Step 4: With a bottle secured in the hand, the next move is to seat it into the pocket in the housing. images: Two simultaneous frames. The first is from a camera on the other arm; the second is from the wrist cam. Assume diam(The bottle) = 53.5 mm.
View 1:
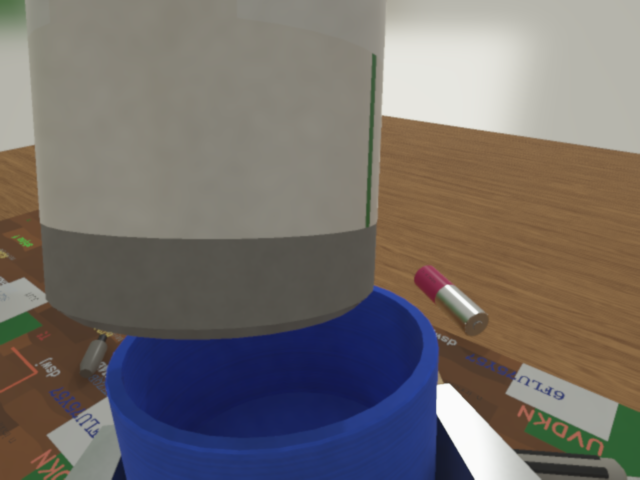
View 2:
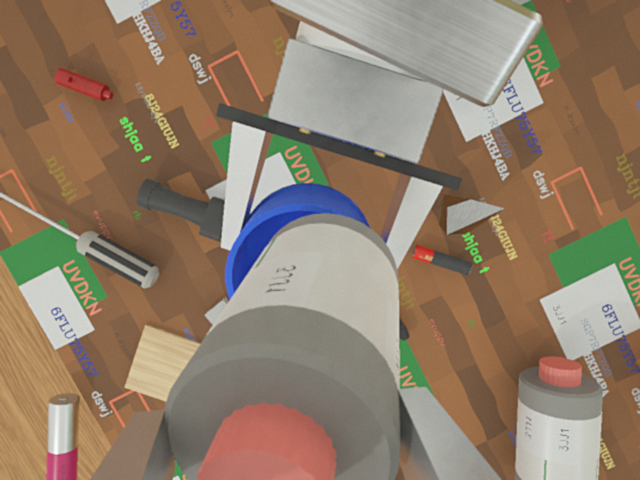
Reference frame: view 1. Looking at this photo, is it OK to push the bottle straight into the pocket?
Not yet. Tilt the bottle's back end 6° left and 8° towards the camera, pivoting on its leading end. Move the bottle 9 mm right and 10 mm away from the camera. Then guide it straight in.
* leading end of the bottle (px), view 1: [221, 288]
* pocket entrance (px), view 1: [275, 334]
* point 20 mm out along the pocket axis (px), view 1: [267, 244]
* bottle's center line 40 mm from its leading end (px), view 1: [219, 51]
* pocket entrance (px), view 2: [302, 280]
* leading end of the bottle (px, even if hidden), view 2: [328, 276]
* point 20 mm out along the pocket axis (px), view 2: [299, 298]
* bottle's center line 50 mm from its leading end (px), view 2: [305, 353]
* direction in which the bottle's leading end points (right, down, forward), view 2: [0.15, -0.37, 0.92]
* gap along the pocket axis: 16 mm
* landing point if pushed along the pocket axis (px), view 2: [328, 263]
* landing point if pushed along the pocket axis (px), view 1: [231, 366]

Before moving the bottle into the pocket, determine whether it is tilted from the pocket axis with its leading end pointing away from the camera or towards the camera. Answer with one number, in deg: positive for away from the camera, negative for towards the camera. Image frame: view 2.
-7

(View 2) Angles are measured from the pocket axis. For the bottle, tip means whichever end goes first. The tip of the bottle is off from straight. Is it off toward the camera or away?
toward
